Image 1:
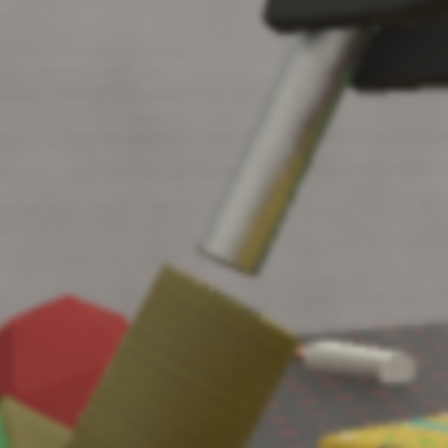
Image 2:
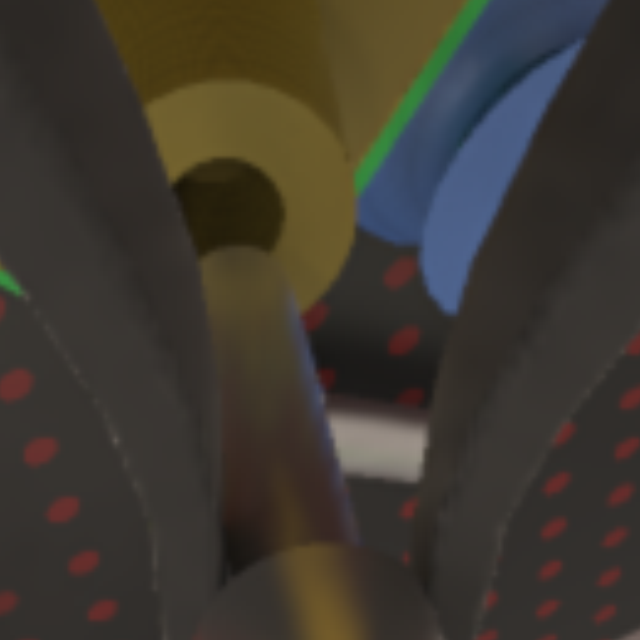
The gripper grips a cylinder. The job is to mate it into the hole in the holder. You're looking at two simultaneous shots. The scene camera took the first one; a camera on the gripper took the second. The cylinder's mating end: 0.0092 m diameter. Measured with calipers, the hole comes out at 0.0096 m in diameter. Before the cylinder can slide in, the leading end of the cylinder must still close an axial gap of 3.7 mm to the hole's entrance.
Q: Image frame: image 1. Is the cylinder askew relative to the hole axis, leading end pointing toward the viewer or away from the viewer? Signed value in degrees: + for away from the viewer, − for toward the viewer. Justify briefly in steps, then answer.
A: If it were straight, the cylinder would be seen about 88° from end-on
It's seen about 86° from end-on
Its rear end leans 88 - 86 = 2° toward the viewer, so its leading end points away from the viewer
Answer: 2
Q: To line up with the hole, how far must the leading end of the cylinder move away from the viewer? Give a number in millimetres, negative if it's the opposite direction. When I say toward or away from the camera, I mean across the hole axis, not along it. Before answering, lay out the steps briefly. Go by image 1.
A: Image 1: leading end at (225, 263), hole at (233, 301)
Image 2: leading end at (234, 297), hole at (223, 218)
Let g be the gap along the axis, d the offset away from image 1's camera, and s the offset to the right in image 1
s ≈ -3.2 mm
In image 1 it looks 3.8 mm out along the axis: 1.0 g + 0.04 d = 3.8
In image 2 it looks 0.1 mm across the axis (right is positive): -0.72 d - 0.69 s = 0.1
Solving: g = 3.7 mm, d = 2.9 mm
Answer: -2.9
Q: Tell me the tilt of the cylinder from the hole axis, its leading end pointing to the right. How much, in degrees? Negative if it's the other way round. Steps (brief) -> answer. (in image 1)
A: Leading end at (225, 263)
30 mm back along its center line: (323, 55)
If it were straight, that would be at (333, 60)
The difference has a component of 11.9 px to the left
At about 7.63 px/mm, that's 11.9 / 7.63 = 1.6 mm
Its rear end leans asin(1.6 / 30) = 3° that way, so its leading end points to the right
Answer: 3
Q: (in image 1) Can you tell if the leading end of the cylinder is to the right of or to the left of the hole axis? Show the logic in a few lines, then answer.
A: Leading end at (225, 263), hole at (233, 301)
Gap along the axis ≈ 3.7 mm
Pushed straight in, it lands at (212, 288)
Its miss has a component of 24.8 px to the left
Scale that way ≈ 7.65 px/mm
Offset = 24.8 / 7.65 = 3.2 mm
Answer: left
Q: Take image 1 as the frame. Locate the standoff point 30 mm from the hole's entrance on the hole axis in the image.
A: (342, 96)
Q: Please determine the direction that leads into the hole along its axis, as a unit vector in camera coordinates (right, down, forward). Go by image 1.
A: [-0.47, 0.88, -0.01]
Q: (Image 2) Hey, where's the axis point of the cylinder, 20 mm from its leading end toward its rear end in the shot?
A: (271, 455)
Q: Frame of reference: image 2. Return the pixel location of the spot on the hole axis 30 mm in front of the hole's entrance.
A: (252, 459)
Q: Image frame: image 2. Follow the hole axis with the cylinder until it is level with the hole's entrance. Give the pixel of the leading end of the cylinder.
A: (230, 270)
